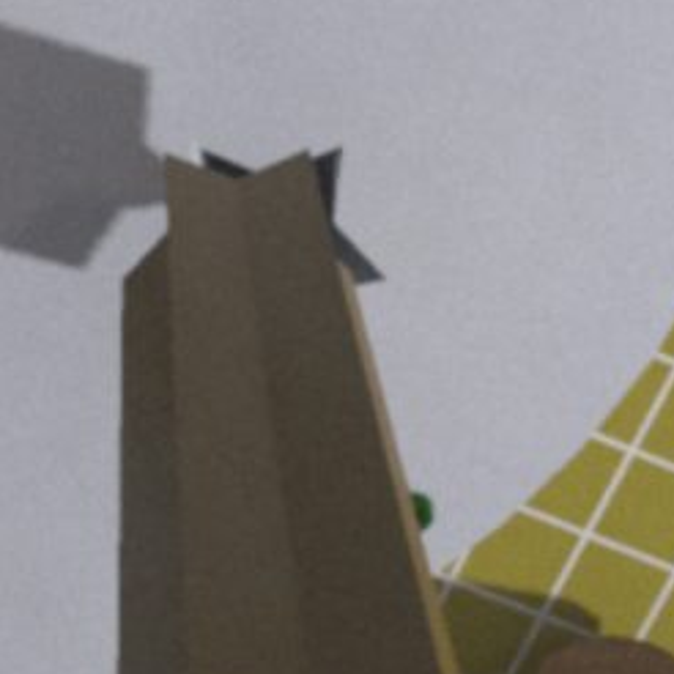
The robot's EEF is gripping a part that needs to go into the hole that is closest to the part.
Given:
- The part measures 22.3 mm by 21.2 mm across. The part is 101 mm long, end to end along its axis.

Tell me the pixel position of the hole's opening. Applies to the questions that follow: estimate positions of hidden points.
(266, 242)

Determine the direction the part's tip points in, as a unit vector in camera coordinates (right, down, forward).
[-0.11, -0.31, 0.95]

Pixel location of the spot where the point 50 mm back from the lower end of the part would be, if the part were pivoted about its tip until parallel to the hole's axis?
(200, 508)

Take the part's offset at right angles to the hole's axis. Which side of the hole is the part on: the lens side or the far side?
the lens side

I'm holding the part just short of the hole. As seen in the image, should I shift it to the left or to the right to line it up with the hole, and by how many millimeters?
To the right, 3.0 mm

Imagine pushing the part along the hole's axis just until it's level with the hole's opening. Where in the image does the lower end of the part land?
(241, 205)

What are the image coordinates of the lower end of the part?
(236, 241)

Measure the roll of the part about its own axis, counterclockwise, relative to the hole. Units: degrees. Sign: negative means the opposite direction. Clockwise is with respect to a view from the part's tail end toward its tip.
0

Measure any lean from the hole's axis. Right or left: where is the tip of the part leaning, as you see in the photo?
left

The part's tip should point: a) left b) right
b

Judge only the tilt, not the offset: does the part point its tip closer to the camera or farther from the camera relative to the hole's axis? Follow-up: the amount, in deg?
closer, 1 deg

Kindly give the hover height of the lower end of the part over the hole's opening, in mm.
9.8 mm
